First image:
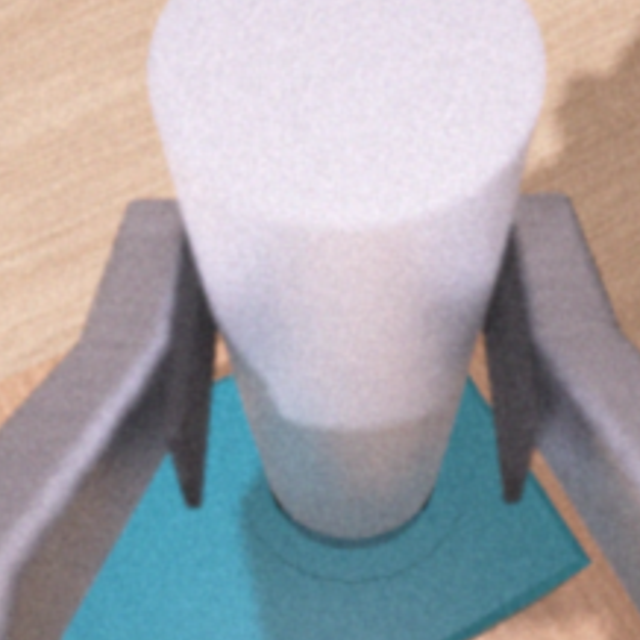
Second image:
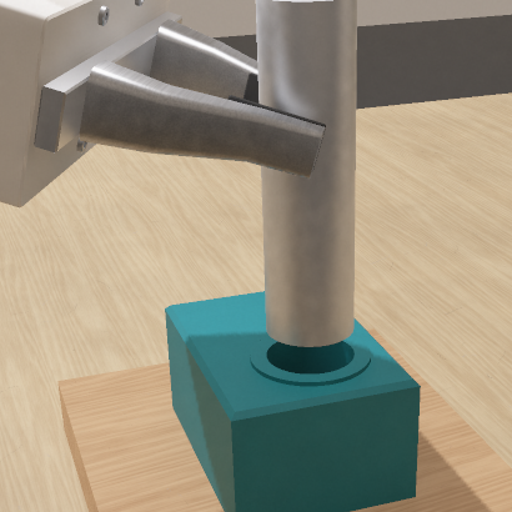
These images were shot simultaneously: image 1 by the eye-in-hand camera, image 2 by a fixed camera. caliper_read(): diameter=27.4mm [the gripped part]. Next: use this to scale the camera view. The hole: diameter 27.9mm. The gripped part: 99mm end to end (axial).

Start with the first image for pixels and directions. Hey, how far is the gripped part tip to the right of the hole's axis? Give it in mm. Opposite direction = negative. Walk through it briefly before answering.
Tip at (352, 453), hole at (351, 468)
Gap along the axis ≈ 9.2 mm
Pushed straight in, it lands at (352, 468)
Its miss has a component of 0.5 px to the right
Scale that way ≈ 6.1 px/mm
Offset = 0.5 / 6.1 = 0.1 mm
=> 0.1
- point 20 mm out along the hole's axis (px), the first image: (351, 433)
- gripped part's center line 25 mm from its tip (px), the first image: (351, 403)
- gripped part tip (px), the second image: (310, 327)
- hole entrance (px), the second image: (310, 353)
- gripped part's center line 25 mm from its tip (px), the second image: (309, 252)
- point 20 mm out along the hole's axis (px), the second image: (309, 295)
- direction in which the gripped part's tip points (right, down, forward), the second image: [0.01, 0.89, 0.46]
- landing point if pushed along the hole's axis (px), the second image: (310, 353)
